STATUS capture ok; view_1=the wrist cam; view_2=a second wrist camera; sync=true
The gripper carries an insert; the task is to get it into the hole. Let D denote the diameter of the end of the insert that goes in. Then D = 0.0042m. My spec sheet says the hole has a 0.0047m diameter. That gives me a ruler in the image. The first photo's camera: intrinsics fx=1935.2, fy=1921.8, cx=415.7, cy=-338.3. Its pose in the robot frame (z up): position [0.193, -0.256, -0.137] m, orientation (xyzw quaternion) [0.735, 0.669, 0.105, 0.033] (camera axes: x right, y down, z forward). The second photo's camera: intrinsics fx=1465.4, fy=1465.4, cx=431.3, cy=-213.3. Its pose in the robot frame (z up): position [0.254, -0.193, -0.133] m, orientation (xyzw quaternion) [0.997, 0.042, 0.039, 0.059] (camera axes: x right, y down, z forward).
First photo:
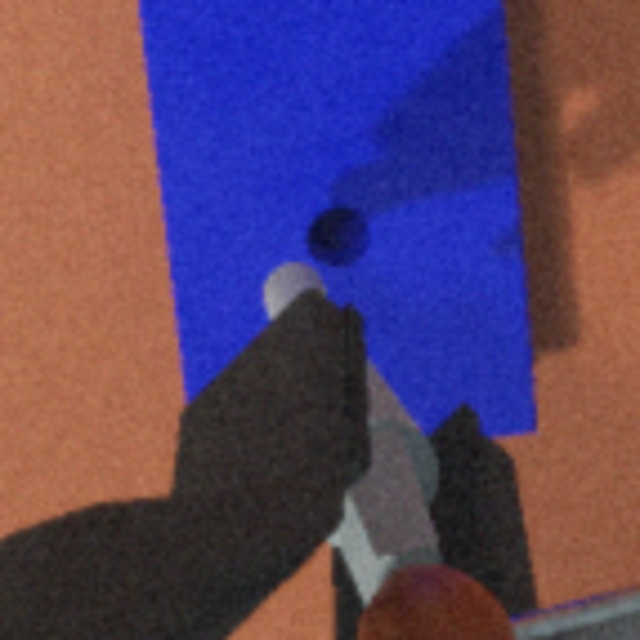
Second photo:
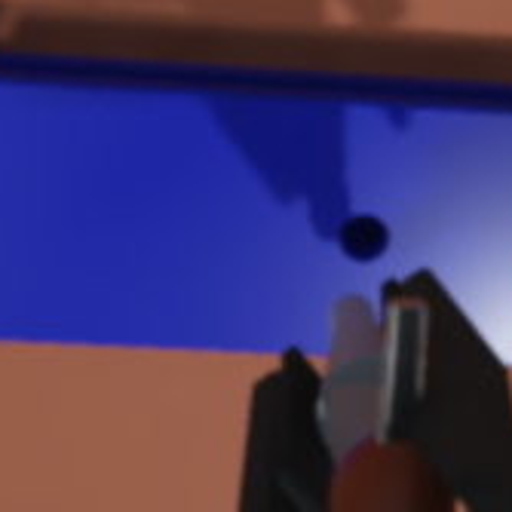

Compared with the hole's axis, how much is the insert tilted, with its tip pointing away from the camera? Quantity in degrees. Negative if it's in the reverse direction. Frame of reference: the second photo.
8
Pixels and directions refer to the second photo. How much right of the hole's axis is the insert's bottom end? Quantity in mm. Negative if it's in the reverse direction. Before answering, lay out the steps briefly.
Tip at [351, 315], hole at [364, 238]
Gap along the axis ≈ 8.3 mm
Pushed straight in, it lands at [350, 274]
Its miss has a component of 15.8 px left
Scale that way ≈ 10.26 px/mm
Offset = 15.8 / 10.26 = 1.5 mm
Answer: -1.5
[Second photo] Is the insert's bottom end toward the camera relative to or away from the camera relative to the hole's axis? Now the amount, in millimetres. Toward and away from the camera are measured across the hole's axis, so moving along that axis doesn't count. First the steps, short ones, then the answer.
The second photo: tip at [351, 315], hole at [364, 238]
The first photo: tip at [292, 288], hole at [339, 238]
Let g be the gap along the axis, d the offset away from the second photo's camera, and s the offset to the right in the second photo
s ≈ -1.5 mm
In the second photo it looks 6.7 mm out along the axis: 0.41 g + 0.91 d + 0.01 s = 6.7
In the first photo it looks -3.7 mm across the axis (right is positive): -1.0 d + 0.09 s = -3.7
Solving: g = 8.5 mm, d = 3.6 mm
Answer: away, 3.6 mm
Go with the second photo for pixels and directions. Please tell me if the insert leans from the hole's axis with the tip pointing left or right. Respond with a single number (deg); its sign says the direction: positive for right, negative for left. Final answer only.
-4
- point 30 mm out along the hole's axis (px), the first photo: [376, 482]
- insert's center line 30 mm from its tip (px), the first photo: [401, 571]
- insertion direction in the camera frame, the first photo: [-0.11, -0.19, 0.98]
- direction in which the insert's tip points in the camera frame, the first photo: [-0.26, -0.21, 0.94]
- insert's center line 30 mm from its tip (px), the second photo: [382, 453]
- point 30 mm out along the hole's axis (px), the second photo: [374, 403]
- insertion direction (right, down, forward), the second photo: [-0.07, -0.12, 0.99]
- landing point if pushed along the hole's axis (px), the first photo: [286, 231]
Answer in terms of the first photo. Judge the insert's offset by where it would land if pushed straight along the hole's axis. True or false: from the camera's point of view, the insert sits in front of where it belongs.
True
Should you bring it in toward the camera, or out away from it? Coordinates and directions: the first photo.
Out away from it
